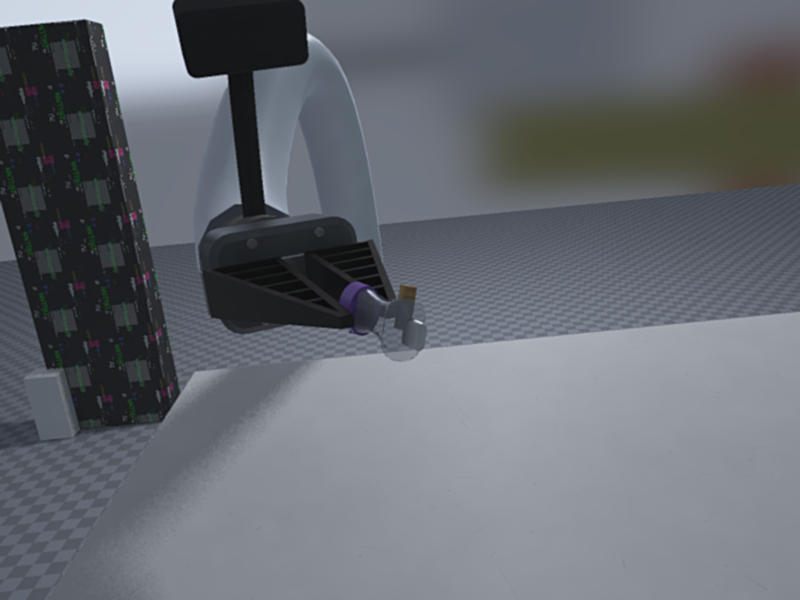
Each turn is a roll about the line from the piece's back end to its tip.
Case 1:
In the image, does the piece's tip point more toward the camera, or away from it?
Toward
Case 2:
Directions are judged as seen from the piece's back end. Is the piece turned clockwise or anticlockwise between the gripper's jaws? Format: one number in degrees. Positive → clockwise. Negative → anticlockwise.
-17
